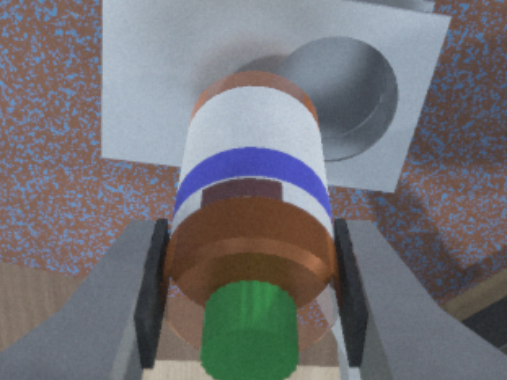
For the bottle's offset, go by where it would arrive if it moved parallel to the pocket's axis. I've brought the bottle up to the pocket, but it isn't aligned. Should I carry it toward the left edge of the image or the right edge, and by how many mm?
The right edge, 24.5 mm
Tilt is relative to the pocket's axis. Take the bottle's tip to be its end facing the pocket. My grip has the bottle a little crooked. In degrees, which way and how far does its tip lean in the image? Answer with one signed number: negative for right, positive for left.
-4°
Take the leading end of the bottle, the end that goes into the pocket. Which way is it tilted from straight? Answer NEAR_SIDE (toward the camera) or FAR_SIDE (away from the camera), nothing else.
NEAR_SIDE
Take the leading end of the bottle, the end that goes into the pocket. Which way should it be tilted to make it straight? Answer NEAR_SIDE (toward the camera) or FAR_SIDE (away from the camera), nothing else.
FAR_SIDE
